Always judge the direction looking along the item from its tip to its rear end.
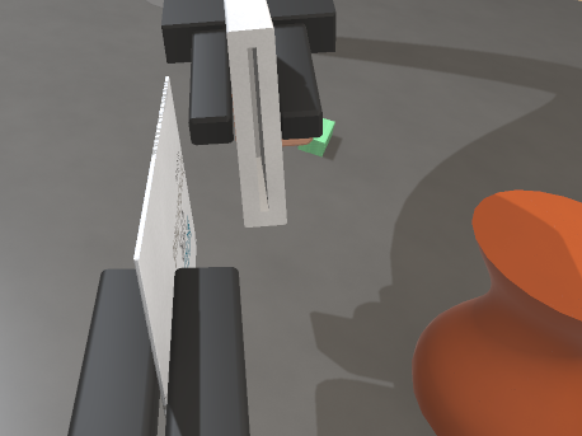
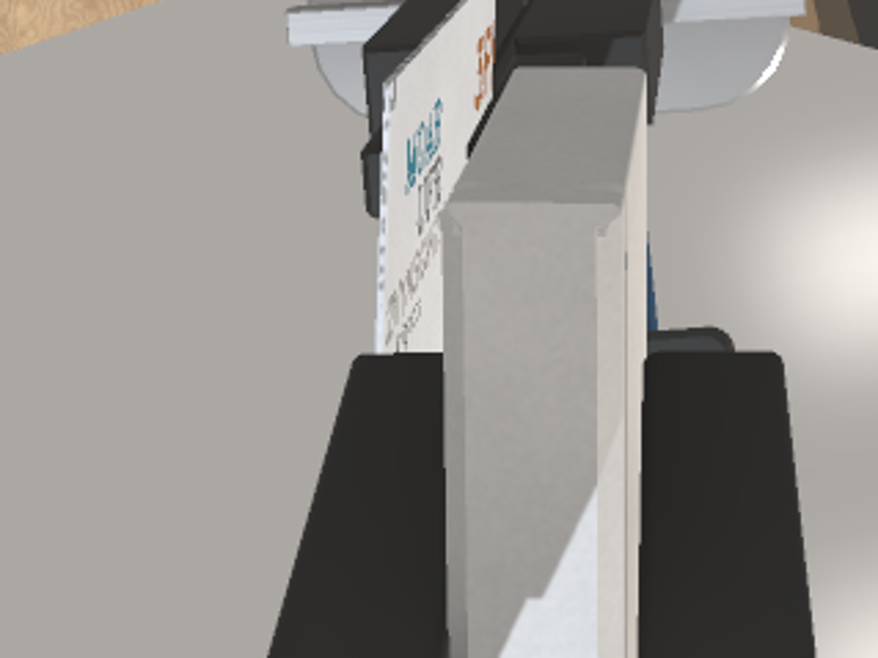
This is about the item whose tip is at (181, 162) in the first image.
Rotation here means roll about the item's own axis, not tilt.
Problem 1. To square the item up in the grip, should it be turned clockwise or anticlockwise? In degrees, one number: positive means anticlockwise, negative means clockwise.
6
